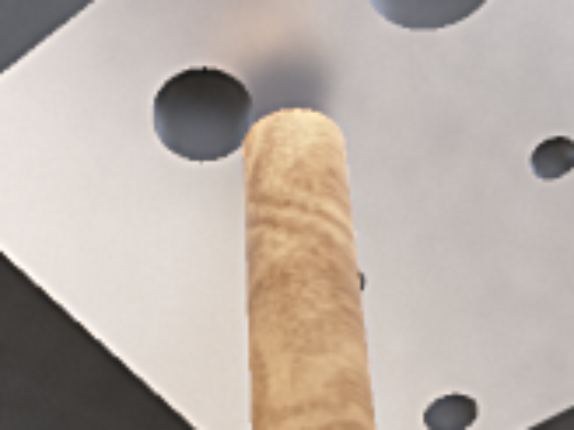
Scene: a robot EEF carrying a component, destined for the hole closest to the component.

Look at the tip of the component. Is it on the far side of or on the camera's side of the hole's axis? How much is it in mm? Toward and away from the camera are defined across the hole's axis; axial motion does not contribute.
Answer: far side, 1.7 mm
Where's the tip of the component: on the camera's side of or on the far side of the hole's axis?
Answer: far side
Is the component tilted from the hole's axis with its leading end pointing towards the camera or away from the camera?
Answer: towards
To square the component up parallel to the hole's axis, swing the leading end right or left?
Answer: left
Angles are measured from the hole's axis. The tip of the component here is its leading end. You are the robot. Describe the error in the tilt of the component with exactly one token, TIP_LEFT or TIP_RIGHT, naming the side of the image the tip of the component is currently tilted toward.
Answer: TIP_RIGHT
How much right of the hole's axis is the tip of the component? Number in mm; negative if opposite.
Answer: 8.9
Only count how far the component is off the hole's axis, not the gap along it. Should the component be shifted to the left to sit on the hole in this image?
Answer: Yes
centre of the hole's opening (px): (203, 116)
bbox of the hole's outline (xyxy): [151, 67, 254, 161]
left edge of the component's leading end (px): (252, 147)
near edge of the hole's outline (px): (195, 67)
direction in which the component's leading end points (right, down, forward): [-0.03, -0.83, 0.55]
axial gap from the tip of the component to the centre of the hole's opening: 5.2 mm
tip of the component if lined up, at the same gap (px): (205, 140)
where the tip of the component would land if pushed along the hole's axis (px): (288, 118)
